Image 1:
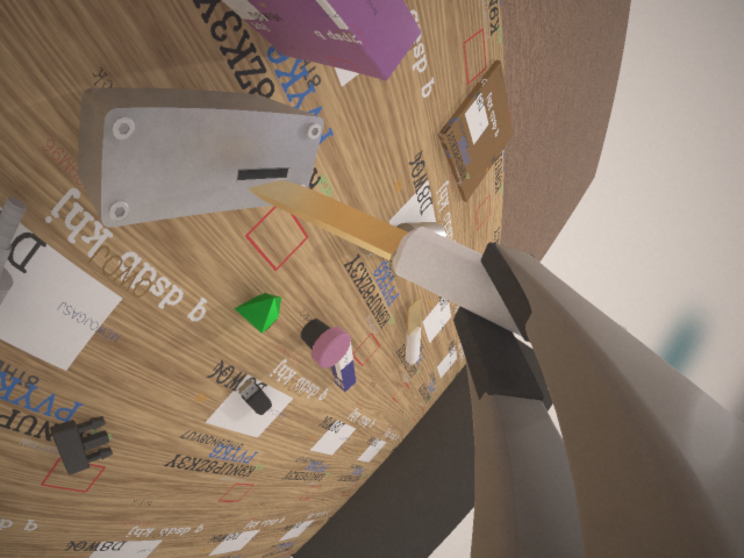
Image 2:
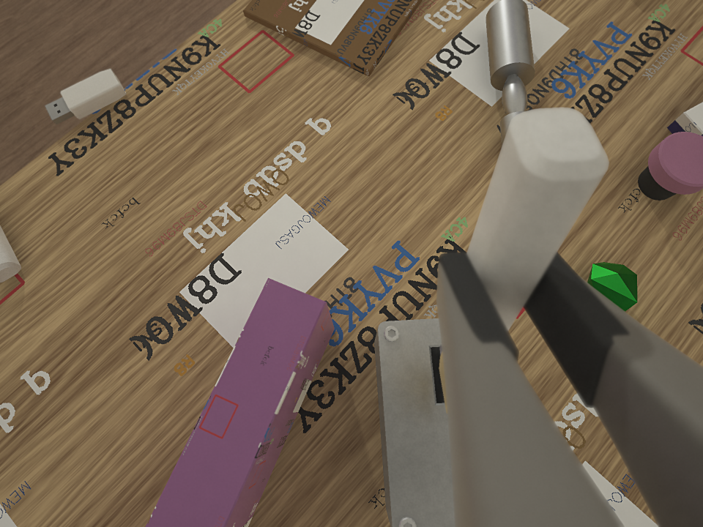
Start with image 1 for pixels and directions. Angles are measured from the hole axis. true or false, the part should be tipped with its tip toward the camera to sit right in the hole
false
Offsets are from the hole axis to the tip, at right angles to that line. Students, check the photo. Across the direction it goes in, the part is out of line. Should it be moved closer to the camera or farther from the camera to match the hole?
Farther
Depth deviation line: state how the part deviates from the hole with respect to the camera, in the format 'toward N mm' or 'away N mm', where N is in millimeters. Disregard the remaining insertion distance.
toward 6.0 mm
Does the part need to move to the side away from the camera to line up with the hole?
Yes
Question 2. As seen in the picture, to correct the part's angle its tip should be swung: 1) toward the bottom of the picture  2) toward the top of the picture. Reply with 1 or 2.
2
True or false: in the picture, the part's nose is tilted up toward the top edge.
False
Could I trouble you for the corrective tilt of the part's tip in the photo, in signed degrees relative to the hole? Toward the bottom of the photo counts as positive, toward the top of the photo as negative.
-7°
